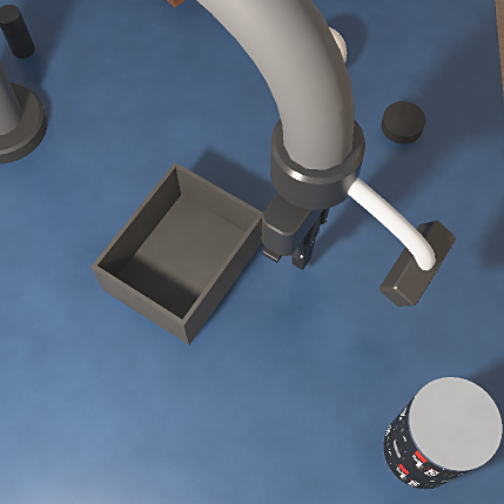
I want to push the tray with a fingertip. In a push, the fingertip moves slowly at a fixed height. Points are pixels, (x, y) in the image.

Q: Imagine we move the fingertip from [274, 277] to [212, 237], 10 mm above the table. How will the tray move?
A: It slides, and turns counterclockwise by about 20° (seen from above).
